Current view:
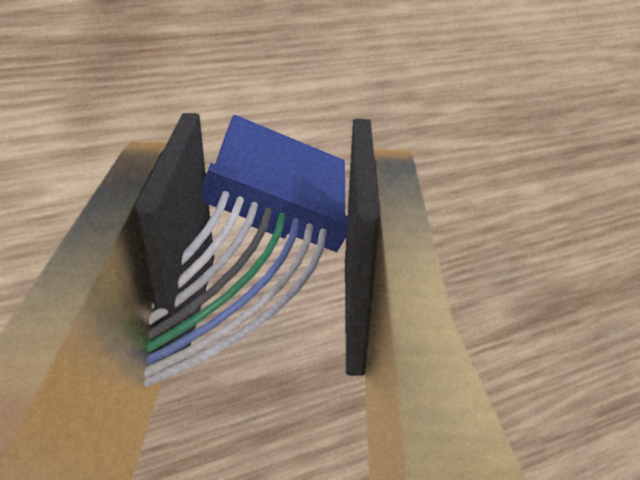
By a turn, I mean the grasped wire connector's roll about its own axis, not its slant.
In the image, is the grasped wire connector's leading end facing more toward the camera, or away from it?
Away
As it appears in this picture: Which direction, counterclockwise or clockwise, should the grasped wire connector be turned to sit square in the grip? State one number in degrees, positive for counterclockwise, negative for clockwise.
22.9
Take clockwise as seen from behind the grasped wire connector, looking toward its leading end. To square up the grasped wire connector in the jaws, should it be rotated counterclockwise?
Yes
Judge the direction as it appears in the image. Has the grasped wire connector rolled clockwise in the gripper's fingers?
Yes
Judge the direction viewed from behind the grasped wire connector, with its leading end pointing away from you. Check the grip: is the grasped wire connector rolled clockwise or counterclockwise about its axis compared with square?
Clockwise
